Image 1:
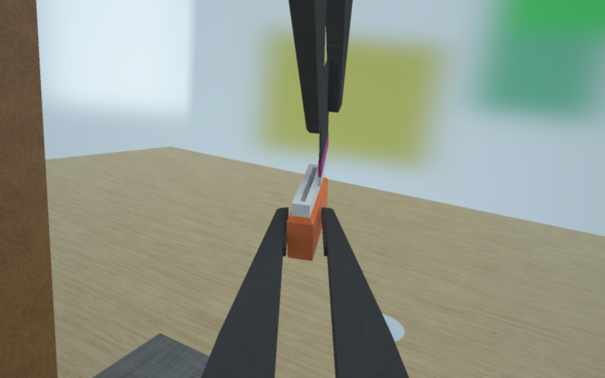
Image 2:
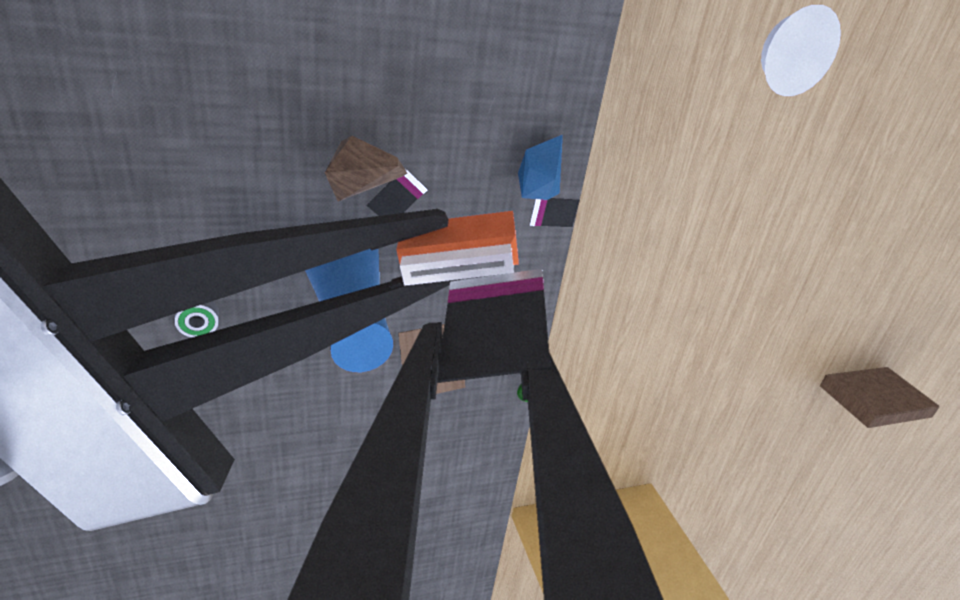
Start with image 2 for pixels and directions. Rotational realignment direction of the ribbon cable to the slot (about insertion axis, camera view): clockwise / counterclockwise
clockwise
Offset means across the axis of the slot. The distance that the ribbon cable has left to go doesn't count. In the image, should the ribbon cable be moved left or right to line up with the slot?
Left
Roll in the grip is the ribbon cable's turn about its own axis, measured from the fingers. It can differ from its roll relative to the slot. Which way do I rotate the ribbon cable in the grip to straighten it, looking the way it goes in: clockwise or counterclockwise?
clockwise
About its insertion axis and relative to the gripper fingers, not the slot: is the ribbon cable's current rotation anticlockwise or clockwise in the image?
anticlockwise
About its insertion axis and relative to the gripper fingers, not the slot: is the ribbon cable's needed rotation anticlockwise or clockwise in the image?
clockwise
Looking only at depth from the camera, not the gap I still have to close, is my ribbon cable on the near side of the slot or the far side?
It's on the far side.
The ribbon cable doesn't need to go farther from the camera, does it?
No, it doesn't.
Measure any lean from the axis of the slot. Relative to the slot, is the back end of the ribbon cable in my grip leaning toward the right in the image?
No
